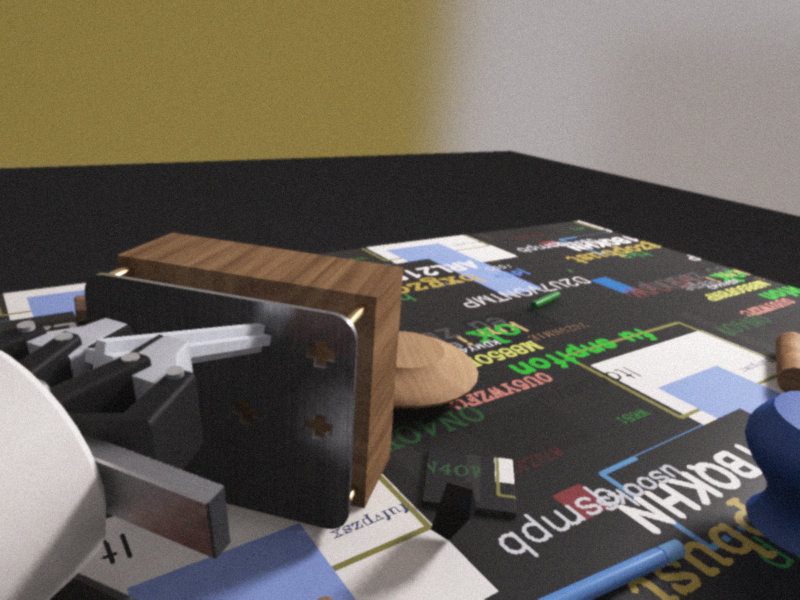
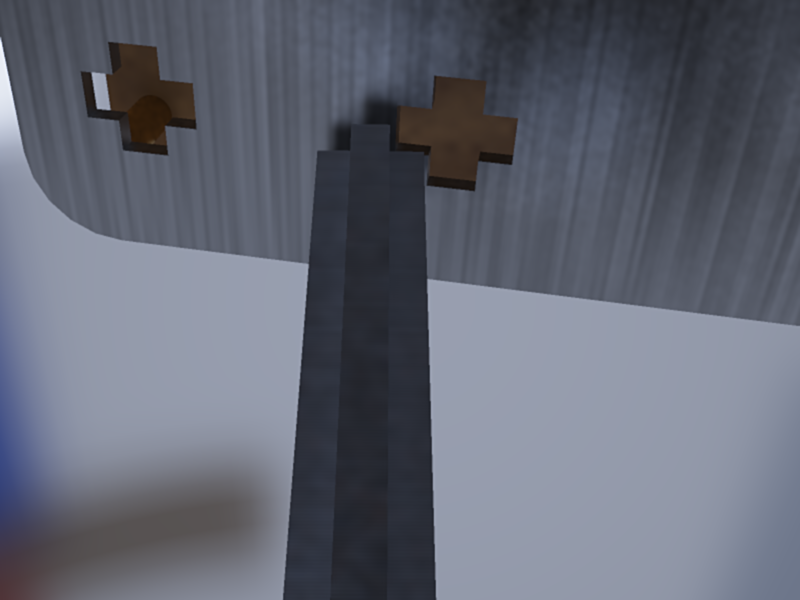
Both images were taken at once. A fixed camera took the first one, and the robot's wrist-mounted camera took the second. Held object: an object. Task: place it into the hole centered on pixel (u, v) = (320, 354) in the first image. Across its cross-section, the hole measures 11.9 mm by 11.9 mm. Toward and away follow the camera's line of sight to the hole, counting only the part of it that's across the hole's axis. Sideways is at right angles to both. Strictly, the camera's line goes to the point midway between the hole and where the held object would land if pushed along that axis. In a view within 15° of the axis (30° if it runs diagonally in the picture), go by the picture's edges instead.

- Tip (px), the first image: (259, 337)
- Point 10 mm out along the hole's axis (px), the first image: (310, 365)
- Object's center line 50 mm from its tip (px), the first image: (164, 350)
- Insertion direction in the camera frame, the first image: [0.26, -0.33, 0.90]
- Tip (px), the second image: (370, 164)
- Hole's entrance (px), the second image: (139, 100)
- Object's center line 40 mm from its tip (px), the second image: (361, 540)
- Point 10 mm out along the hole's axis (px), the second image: (98, 141)
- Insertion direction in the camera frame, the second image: [0.16, -0.56, 0.81]
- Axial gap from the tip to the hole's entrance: 2 mm
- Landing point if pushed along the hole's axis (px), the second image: (374, 156)
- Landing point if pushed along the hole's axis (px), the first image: (261, 335)

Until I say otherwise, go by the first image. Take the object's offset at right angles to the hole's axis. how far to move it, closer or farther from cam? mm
closer, 14 mm

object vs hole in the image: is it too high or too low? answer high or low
high

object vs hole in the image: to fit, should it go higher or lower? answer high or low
low

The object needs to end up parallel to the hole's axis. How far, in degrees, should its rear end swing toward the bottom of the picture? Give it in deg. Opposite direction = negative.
+18

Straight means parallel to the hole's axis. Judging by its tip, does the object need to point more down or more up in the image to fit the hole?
up

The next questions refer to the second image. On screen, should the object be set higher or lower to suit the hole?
higher

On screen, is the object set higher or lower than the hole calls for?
lower
